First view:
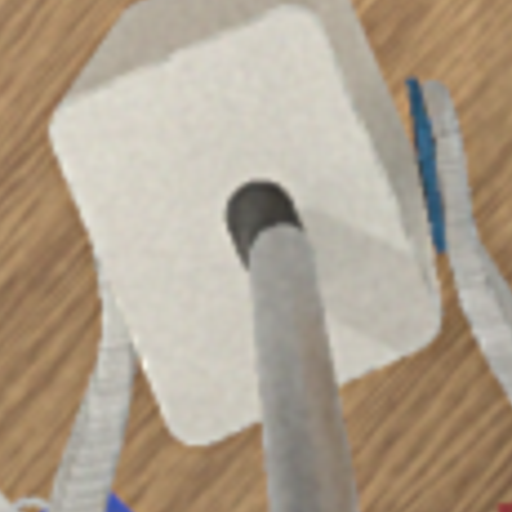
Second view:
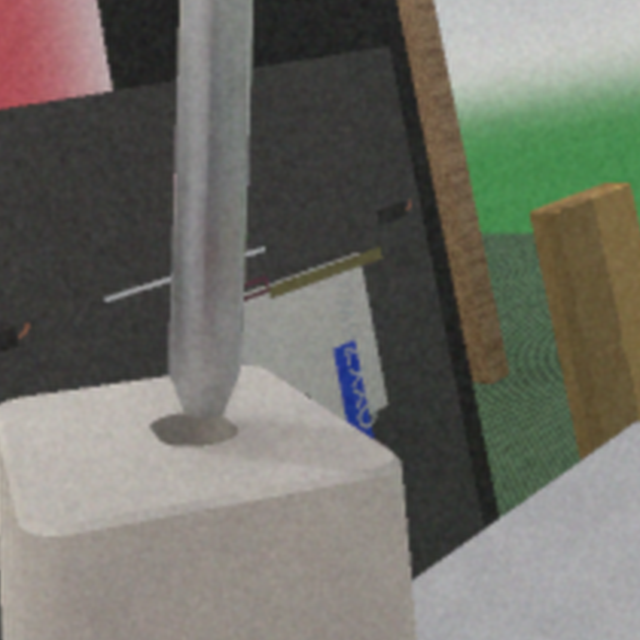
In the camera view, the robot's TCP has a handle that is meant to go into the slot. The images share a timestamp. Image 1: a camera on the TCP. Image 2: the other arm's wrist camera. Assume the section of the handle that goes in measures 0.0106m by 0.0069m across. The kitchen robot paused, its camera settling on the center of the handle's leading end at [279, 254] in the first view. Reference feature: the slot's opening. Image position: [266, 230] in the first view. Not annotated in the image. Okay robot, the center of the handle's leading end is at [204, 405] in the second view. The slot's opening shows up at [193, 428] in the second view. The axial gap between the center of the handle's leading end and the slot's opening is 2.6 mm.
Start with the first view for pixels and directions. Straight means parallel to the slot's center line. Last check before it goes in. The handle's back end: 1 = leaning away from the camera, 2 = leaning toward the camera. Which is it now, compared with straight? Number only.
1

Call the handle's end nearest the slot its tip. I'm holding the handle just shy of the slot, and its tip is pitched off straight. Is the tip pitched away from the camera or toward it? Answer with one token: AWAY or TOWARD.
TOWARD

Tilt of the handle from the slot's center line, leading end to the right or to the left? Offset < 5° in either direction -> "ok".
left

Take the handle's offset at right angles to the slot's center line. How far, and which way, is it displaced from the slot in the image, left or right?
1.7 mm right

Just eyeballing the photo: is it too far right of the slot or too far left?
It's too far right.

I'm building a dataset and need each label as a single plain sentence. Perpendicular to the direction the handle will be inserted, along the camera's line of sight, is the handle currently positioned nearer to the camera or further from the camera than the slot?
It is positioned further from the camera.

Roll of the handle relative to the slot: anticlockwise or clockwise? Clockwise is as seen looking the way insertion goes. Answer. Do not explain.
clockwise
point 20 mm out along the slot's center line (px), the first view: [255, 309]
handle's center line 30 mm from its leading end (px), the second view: [214, 101]
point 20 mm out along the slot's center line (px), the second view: [179, 225]
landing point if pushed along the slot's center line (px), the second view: [206, 432]
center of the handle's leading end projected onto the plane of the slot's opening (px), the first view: [280, 244]

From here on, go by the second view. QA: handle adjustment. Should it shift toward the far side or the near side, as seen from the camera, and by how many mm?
Far side, 1.8 mm

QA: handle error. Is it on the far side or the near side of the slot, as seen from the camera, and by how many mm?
Near side, 1.8 mm

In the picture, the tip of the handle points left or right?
left

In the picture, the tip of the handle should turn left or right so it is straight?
right
